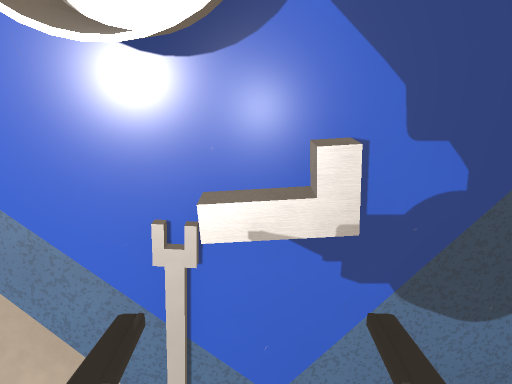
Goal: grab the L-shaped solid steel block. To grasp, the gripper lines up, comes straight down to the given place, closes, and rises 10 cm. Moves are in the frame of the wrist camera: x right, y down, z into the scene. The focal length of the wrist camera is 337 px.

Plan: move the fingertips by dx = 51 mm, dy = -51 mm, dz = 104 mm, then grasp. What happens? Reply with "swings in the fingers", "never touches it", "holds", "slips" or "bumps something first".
holds

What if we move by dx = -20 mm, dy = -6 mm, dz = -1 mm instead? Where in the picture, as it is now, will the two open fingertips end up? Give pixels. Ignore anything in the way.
[87, 301] and [310, 301]

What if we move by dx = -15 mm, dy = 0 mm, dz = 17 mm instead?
[121, 302] and [314, 302]
